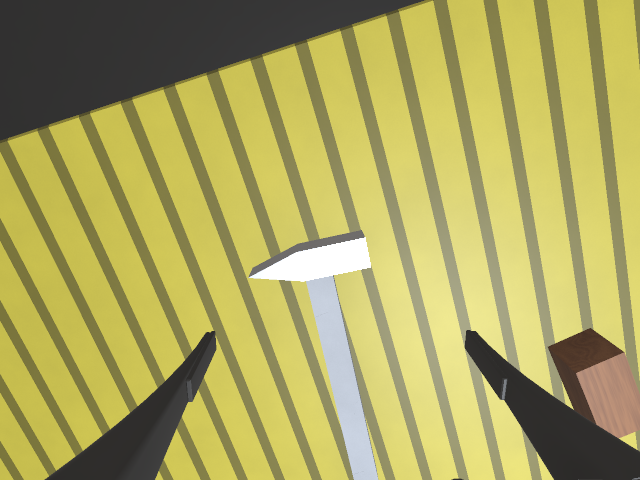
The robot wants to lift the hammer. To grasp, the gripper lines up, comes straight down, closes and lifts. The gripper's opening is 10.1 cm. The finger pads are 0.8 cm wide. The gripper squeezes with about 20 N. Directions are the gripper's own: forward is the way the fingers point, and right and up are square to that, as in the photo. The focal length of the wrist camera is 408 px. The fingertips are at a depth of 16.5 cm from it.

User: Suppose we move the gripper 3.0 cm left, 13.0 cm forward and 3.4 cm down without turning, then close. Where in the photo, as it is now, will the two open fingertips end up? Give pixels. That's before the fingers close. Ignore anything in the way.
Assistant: (219, 293) and (357, 292)

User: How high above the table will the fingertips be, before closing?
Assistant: 0.9 cm

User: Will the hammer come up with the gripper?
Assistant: Yes.

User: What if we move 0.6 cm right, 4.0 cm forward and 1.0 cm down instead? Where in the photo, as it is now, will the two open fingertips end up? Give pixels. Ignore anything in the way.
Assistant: (248, 318) and (447, 317)

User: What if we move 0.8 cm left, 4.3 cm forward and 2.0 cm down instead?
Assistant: (223, 333) and (417, 332)

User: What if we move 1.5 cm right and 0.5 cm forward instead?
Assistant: (254, 333) and (496, 332)

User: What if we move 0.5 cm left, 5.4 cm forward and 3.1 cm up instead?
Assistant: (227, 233) and (423, 232)
